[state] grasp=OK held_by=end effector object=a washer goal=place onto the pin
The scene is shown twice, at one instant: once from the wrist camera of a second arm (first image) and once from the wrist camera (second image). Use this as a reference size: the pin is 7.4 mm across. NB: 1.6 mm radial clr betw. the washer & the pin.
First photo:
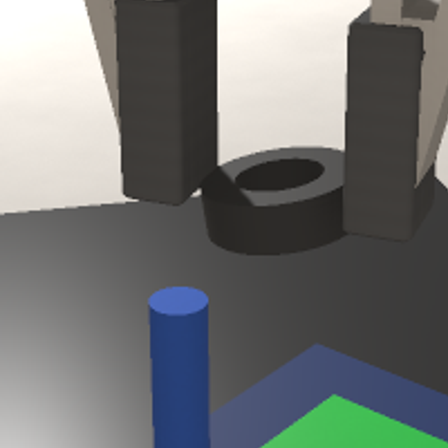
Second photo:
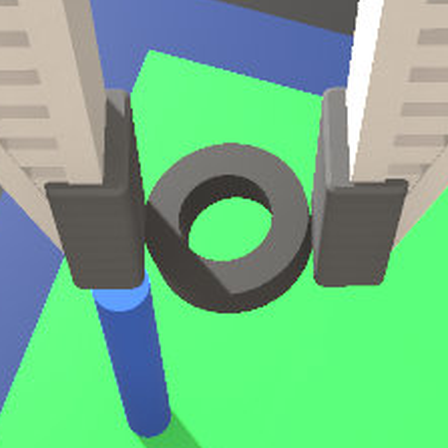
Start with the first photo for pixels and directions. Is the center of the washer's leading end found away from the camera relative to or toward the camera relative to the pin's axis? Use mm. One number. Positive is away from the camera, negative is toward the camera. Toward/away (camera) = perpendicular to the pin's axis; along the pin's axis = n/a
-5

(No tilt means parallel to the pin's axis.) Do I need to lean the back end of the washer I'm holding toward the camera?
Yes.

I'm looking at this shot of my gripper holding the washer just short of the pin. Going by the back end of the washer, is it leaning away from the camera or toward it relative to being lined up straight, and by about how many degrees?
Away from the camera, 3°

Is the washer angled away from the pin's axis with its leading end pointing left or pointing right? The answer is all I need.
right

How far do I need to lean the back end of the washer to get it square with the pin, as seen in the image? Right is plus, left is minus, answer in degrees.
8°

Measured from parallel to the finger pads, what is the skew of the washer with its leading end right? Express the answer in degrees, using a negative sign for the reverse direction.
+9

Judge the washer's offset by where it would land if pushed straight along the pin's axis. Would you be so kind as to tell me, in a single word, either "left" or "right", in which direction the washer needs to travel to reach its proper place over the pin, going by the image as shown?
left

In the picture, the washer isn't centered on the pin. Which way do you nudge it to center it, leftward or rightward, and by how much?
Leftward, 13 mm
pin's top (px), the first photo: [178, 300]
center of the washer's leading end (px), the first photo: [286, 222]
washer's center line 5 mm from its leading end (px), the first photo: [280, 183]
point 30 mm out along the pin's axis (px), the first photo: [173, 70]
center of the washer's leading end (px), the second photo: [233, 239]
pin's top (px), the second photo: [120, 283]
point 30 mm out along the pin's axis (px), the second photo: [95, 171]
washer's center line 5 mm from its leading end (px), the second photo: [226, 221]
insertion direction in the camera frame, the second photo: [-0.02, 0.42, 0.91]
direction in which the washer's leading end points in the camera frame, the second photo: [0.13, 0.40, 0.90]
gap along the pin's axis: 13 mm
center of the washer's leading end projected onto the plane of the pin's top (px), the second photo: [233, 282]
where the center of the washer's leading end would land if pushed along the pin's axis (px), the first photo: [285, 320]
